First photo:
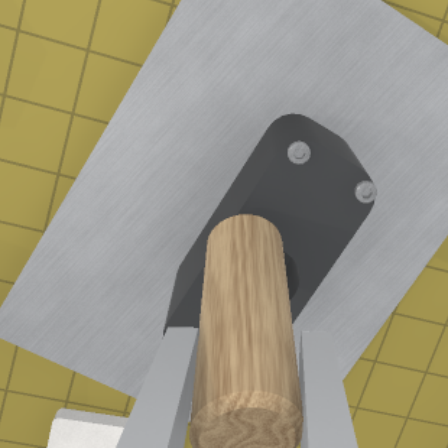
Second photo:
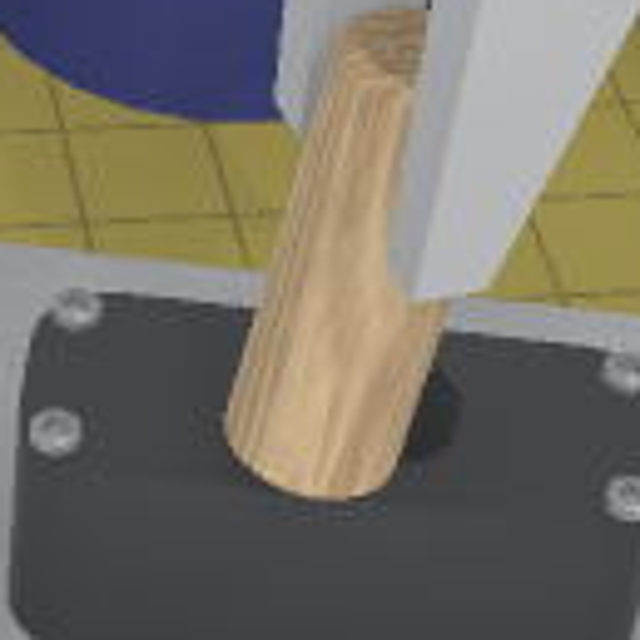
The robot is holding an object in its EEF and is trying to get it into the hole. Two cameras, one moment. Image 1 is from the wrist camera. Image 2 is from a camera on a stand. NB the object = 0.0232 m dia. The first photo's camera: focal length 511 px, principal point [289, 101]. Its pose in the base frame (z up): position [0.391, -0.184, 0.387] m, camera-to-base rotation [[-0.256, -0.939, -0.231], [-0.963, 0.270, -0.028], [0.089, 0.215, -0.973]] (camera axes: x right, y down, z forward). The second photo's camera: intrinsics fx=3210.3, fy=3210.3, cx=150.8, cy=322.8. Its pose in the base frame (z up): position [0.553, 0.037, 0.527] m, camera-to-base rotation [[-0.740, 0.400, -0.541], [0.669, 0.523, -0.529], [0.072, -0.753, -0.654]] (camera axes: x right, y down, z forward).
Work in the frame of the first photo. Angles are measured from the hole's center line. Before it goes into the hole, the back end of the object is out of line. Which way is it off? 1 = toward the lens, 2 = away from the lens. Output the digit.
2

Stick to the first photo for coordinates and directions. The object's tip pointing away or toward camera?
toward

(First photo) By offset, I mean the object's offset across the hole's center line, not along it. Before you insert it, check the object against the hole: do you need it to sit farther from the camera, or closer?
Farther

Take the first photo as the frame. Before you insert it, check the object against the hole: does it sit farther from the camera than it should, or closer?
Closer

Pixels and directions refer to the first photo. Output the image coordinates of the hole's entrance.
[263, 279]

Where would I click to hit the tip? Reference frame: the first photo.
[244, 242]

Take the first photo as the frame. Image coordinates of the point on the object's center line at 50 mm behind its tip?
[246, 383]

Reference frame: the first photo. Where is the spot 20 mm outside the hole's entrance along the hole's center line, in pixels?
[266, 318]

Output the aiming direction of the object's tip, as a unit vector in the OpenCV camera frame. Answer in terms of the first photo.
[-0.09, -0.37, 0.93]

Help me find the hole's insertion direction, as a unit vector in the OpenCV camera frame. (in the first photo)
[-0.09, -0.22, 0.97]

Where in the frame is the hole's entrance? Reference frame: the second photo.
[378, 404]

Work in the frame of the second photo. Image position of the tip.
[307, 451]

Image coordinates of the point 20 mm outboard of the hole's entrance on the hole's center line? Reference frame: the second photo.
[396, 291]

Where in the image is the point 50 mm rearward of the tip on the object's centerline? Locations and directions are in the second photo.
[405, 139]

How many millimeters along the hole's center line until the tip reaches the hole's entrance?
1.6 mm

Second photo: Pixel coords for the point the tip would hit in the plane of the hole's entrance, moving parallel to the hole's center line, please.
[305, 460]

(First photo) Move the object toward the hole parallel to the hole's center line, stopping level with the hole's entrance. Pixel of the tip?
[244, 239]
